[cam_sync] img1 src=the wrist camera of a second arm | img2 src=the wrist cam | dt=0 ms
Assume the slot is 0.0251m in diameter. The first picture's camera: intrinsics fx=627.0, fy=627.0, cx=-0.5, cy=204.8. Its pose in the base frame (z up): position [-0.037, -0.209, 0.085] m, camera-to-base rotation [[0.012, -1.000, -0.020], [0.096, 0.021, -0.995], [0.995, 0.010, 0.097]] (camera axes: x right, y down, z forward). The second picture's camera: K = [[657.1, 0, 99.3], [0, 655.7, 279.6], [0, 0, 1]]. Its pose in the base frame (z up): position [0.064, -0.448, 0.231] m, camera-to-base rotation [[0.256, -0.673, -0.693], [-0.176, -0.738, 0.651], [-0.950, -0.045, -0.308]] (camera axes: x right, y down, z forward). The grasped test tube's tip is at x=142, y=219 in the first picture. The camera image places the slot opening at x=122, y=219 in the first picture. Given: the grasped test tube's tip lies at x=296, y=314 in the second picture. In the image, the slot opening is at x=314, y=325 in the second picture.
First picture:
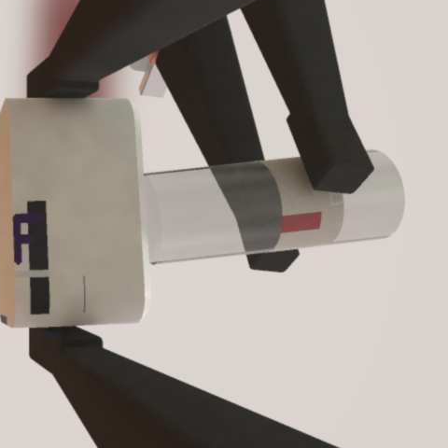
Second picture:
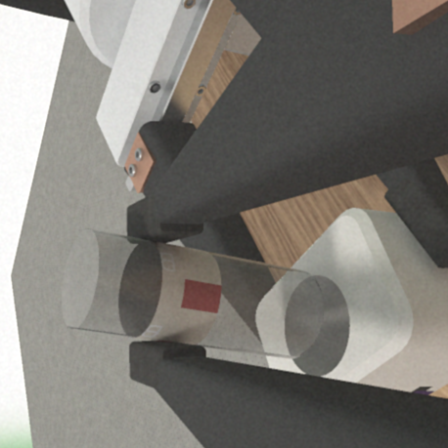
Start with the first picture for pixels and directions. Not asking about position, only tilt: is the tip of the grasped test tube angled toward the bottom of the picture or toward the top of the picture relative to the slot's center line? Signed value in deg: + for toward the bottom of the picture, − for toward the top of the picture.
5
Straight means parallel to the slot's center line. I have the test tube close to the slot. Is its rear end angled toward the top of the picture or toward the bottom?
Top
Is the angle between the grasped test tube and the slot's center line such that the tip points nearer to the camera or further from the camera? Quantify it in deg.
3 degrees further
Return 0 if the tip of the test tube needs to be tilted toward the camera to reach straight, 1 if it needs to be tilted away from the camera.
0
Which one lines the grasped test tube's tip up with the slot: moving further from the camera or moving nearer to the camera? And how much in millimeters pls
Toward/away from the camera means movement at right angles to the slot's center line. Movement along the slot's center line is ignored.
3.2 mm further
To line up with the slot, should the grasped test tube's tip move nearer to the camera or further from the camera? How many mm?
3.2 mm further
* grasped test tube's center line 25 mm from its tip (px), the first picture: x=243, y=208
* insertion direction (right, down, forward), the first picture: [-0.99, 0.02, -0.10]
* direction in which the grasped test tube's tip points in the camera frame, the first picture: [-0.99, 0.11, -0.05]
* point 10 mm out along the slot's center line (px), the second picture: x=280, y=324
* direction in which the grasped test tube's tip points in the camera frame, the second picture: [0.92, 0.15, 0.36]
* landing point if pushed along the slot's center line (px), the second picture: x=310, y=315
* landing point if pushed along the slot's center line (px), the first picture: x=125, y=219
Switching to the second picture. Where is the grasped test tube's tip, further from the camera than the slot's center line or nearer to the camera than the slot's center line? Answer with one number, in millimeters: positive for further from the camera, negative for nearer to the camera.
1.9
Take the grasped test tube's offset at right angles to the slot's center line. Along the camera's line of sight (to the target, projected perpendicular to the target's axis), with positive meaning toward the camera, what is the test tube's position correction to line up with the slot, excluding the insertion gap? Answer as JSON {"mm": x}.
{"mm": 1.9}
